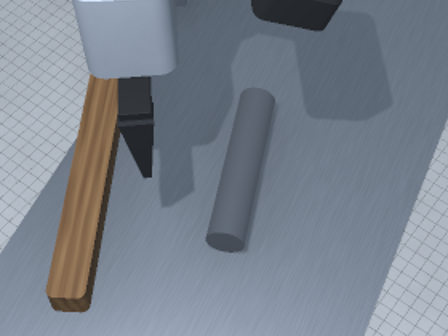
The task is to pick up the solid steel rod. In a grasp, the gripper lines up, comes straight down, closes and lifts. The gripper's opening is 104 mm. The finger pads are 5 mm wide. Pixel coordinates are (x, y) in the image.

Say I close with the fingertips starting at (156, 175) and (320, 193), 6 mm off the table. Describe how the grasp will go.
It's held firmly, and lifts cleanly.
